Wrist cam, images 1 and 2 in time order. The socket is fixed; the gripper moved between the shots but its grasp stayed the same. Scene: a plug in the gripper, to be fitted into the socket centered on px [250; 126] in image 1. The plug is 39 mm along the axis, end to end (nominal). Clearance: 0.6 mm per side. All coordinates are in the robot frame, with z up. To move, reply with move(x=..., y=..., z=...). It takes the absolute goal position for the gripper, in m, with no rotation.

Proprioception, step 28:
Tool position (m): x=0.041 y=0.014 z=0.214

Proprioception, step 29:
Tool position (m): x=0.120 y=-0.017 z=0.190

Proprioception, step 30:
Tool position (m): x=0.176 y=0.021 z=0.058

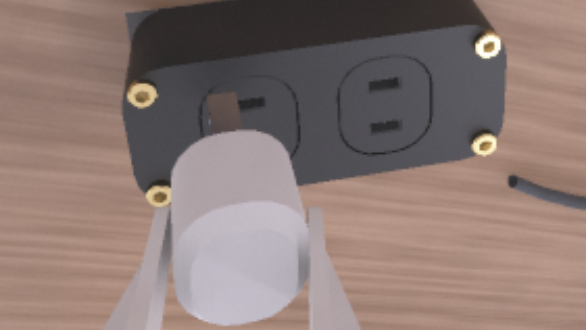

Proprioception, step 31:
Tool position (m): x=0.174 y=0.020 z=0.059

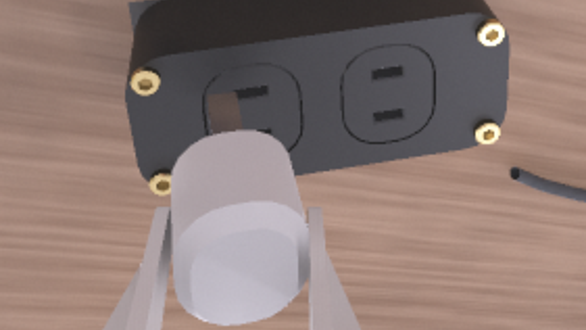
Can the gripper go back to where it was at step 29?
move(x=0.120, y=-0.017, z=0.190)
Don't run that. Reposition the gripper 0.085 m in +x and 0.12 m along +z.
move(x=0.259, y=0.020, z=0.179)
